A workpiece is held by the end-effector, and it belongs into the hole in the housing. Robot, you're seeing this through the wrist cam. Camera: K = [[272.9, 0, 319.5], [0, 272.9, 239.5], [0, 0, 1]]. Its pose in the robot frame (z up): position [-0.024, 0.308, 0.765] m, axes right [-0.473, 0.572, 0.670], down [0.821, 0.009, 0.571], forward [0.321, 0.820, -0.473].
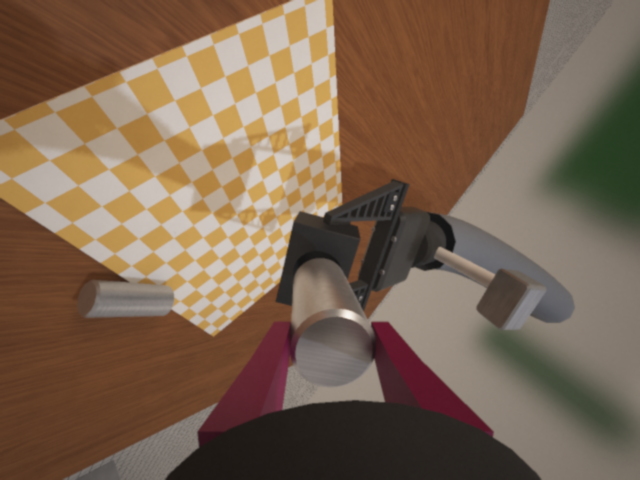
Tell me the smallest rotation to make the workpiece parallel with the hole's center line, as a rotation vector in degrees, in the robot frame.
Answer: [4, 6, 9]

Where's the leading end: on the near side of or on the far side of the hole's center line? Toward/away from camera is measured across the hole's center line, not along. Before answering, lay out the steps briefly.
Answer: Leading end at (319, 282), hole at (317, 273)
Gap along the axis ≈ 16.6 mm
Pushed straight in, it lands at (321, 270)
Its miss has a component of 3.8 px to the near side
Scale that way ≈ 1.34 px/mm
Offset = 3.8 / 1.34 = 2.8 mm
So: near side

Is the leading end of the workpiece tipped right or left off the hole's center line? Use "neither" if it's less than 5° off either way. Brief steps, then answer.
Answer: Leading end at (319, 282)
50 mm back along its center line: (327, 322)
If it were straight, that would be at (311, 336)
The difference has a component of 14.1 px right
At about 2.28 px/mm, that's 14.1 / 2.28 = 6.2 mm
Its back end leans asin(6.2 / 50) = 7° that way, so its leading end points left
So: left

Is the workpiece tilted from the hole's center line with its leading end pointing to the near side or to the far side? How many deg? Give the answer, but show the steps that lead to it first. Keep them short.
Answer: Leading end at (319, 282)
50 mm back along its center line: (327, 322)
If it were straight, that would be at (311, 336)
The difference has a component of 14.7 px to the near side
At about 1.9 px/mm, that's 14.7 / 1.9 = 7.7 mm
Its back end leans asin(7.7 / 50) = 9° that way, so its leading end points to the far side
So: 9° to the far side

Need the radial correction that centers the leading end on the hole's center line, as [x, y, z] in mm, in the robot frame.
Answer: [3.4, -0.6, -0.8]
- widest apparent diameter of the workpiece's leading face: 45 px
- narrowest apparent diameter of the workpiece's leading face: 42 px
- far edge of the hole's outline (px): (314, 295)
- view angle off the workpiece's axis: 21°
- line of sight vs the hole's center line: 27°
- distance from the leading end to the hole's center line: 3.5 mm
